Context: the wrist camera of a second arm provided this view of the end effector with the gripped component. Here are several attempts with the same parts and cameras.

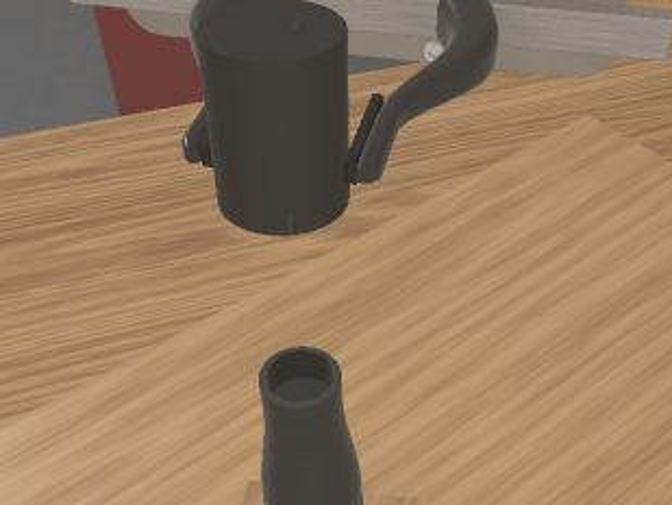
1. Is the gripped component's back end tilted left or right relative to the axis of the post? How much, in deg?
right, 2°

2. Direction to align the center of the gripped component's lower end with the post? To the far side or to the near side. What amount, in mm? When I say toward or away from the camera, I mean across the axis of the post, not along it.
near side, 3.4 mm

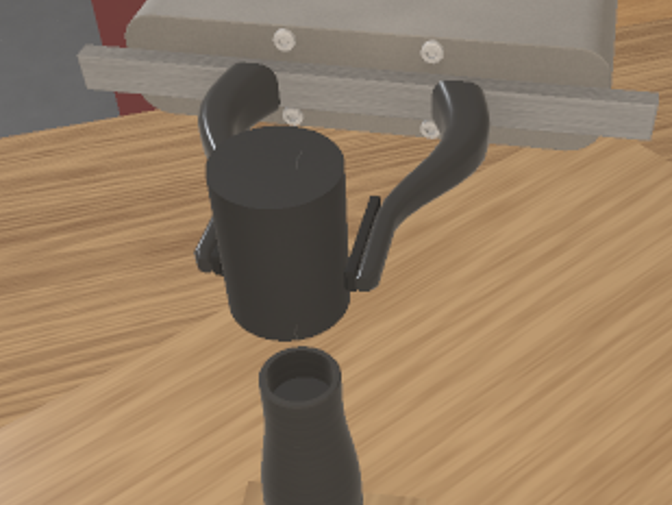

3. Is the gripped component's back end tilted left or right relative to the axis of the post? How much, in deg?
0°

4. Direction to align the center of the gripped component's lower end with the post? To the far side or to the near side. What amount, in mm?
near side, 0.1 mm

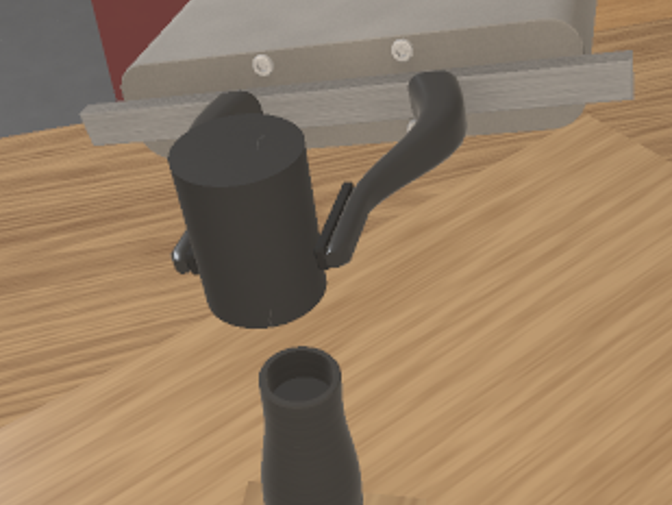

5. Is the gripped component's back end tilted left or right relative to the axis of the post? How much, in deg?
left, 4°

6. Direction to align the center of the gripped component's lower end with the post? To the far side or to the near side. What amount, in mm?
near side, 2.2 mm

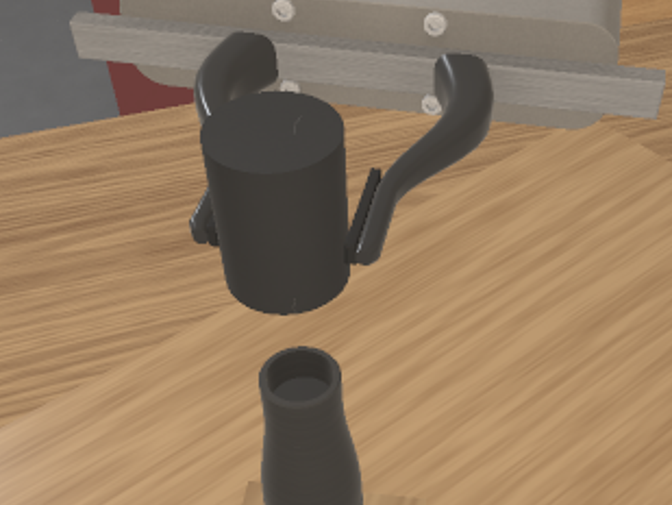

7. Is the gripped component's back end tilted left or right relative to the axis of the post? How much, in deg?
0°

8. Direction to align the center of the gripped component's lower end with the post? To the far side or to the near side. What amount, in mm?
0.0 mm
